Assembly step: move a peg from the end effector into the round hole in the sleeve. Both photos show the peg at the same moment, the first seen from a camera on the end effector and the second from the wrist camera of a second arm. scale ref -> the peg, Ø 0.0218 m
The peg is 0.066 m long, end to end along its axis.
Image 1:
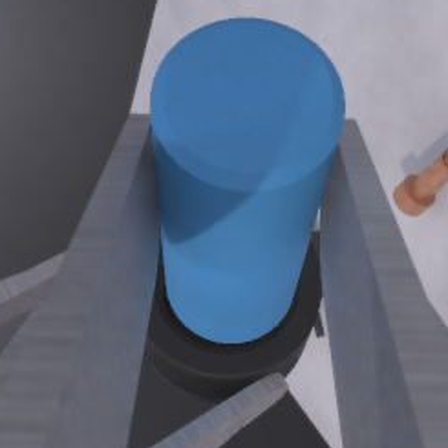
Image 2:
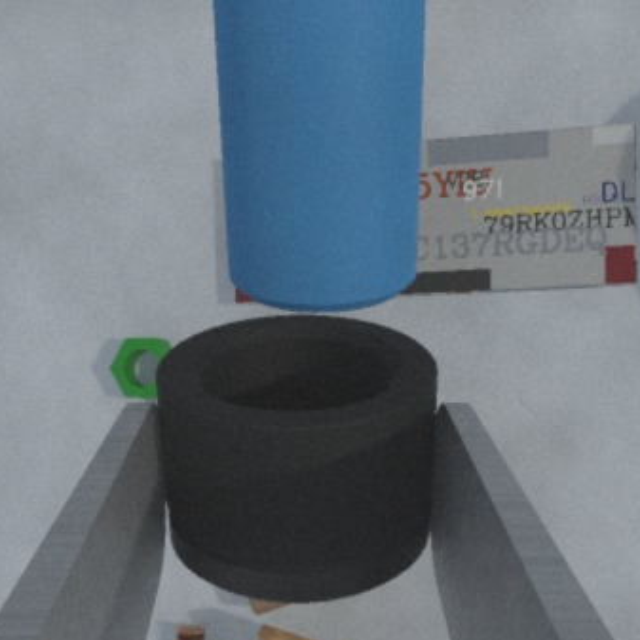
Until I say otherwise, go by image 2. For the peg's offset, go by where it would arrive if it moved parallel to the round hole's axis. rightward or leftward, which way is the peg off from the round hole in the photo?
rightward
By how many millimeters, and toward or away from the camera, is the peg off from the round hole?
1.8 mm toward the camera.
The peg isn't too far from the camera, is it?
No, it isn't.
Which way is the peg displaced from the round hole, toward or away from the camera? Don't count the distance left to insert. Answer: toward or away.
toward
